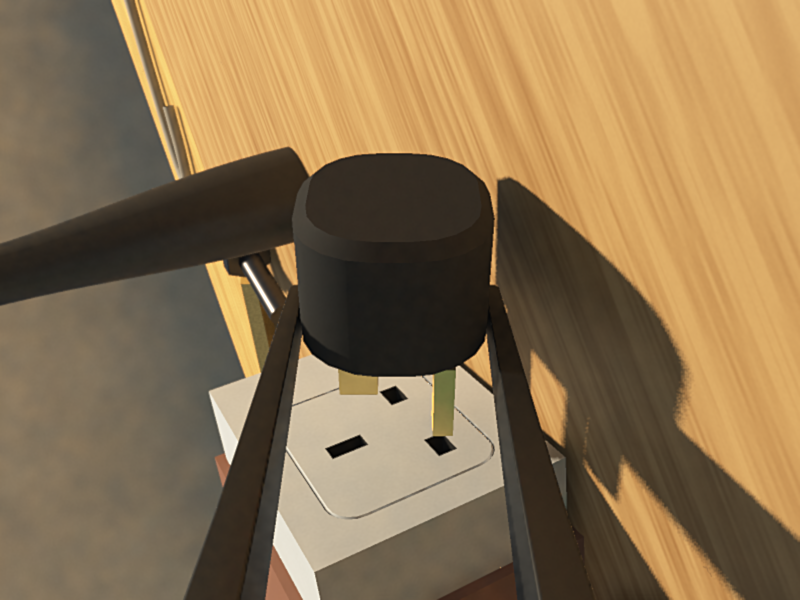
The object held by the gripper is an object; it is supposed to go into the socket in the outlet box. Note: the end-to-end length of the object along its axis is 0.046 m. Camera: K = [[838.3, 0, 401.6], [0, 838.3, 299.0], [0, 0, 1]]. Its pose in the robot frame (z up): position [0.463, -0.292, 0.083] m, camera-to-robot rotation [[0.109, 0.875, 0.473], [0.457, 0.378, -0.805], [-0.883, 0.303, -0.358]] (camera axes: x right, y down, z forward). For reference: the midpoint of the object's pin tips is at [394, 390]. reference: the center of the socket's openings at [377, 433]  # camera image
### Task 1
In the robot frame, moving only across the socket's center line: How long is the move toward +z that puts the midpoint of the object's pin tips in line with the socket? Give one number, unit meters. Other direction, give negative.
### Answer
0.0041

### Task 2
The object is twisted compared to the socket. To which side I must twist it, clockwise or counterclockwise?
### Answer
Counterclockwise

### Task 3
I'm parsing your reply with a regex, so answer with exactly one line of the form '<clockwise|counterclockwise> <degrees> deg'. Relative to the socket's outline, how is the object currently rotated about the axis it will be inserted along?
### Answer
clockwise 28 deg

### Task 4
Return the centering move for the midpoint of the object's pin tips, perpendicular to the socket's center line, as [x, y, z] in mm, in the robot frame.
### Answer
[0.0, -3.1, 4.1]

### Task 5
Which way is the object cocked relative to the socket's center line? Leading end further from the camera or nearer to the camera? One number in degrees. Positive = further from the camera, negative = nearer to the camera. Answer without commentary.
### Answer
7

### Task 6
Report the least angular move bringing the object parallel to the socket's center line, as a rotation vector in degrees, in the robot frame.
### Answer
[0, 2, 9]

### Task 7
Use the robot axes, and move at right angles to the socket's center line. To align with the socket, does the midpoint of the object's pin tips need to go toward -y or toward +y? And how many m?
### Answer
0.0031 m -y

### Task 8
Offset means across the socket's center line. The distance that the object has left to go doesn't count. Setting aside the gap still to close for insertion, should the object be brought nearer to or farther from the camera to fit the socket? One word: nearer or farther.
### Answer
farther

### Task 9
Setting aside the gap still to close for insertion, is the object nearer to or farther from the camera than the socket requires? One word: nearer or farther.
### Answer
nearer

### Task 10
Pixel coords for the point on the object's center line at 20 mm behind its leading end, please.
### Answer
[394, 313]

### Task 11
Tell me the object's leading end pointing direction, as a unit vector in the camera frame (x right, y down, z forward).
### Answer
[0.00, 0.82, 0.58]

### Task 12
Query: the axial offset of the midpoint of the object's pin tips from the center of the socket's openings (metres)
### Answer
0.0117

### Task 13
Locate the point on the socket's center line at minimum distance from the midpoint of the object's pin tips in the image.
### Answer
[370, 389]

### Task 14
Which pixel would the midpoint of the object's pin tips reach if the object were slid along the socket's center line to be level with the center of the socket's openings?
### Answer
[400, 434]

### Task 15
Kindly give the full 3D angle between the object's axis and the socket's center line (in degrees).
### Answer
9
